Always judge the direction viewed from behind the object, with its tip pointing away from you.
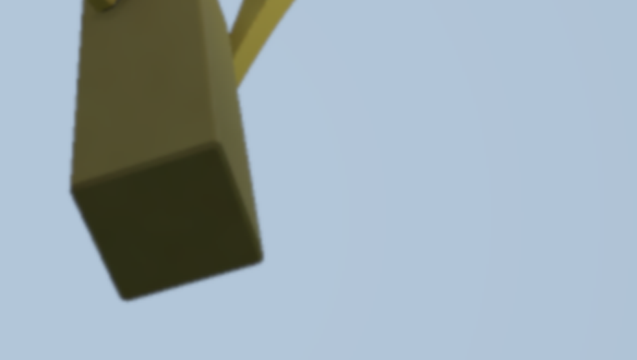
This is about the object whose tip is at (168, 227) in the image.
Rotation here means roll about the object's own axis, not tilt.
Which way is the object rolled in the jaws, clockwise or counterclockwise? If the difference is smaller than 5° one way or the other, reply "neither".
counterclockwise
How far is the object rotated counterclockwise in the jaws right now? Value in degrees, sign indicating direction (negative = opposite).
18.5
